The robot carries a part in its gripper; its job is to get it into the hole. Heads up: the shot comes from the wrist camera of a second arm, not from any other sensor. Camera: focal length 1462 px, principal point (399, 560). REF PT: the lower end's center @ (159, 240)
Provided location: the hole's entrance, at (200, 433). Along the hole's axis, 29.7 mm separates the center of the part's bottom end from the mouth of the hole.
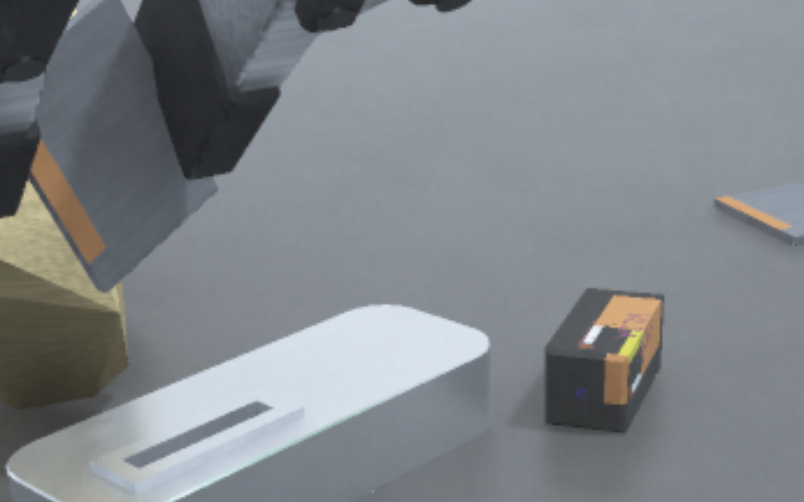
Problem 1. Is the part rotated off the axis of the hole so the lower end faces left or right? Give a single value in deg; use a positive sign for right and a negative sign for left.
20
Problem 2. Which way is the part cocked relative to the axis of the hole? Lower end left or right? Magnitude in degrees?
right, 20°
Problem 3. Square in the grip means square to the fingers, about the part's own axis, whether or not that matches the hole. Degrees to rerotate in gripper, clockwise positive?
+19°
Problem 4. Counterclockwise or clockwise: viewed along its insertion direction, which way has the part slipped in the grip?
It has slipped counterclockwise in the grip.
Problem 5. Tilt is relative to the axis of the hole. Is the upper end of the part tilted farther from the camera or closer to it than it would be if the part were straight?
closer
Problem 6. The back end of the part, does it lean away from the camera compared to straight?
No
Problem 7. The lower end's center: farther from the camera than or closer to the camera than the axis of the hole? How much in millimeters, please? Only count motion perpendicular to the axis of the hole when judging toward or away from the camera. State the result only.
farther, 3 mm
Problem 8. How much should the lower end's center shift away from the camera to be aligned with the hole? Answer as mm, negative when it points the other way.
-3
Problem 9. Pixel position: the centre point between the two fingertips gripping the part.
(76, 116)
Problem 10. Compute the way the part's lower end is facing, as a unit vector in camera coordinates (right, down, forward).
[0.34, 0.65, 0.67]
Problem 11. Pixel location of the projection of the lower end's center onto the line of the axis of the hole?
(175, 245)
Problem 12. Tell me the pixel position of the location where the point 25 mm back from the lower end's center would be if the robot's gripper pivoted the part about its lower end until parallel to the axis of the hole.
(135, 60)
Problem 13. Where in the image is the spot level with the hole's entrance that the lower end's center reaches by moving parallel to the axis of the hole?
(185, 426)
